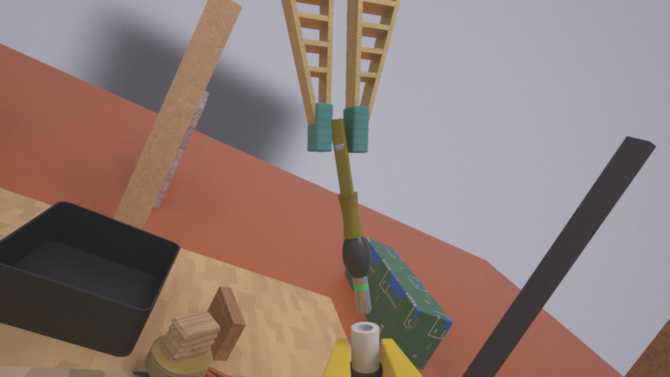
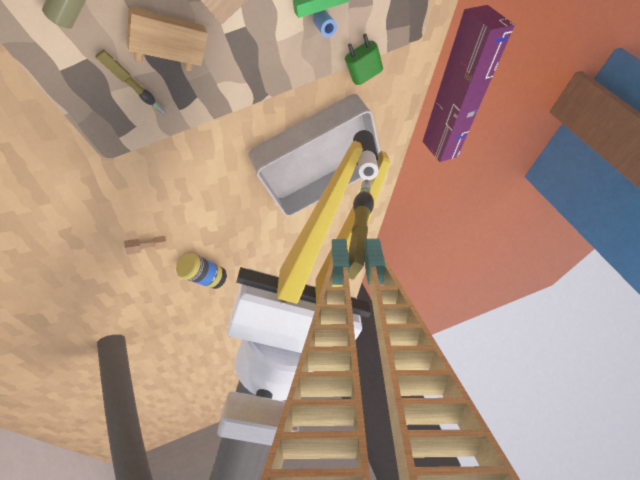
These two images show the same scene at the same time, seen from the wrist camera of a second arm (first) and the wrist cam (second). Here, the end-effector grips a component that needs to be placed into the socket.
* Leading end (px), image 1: x=364, y=312
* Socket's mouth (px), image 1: x=365, y=327
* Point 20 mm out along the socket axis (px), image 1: x=365, y=279
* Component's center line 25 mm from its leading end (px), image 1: x=356, y=252
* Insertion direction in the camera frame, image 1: [0.01, 1.00, 0.07]
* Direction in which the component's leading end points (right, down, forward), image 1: [0.15, 0.98, 0.11]
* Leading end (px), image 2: x=366, y=182
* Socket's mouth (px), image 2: x=368, y=171
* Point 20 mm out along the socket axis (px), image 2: x=371, y=188
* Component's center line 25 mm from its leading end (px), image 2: x=363, y=205
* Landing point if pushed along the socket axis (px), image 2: x=365, y=176
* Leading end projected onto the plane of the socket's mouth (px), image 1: x=364, y=331
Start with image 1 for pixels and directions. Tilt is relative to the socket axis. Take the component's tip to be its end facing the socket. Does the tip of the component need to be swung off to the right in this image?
No.
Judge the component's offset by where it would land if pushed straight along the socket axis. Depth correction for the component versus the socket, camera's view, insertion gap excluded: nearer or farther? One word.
farther
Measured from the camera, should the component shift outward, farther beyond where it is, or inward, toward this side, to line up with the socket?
Outward
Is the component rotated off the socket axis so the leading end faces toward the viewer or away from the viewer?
Away
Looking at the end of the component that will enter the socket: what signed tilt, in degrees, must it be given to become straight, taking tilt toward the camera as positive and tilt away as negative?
3°
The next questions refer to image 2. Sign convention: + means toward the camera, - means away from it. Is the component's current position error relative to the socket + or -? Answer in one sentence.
The error is -.
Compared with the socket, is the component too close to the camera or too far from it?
Too far
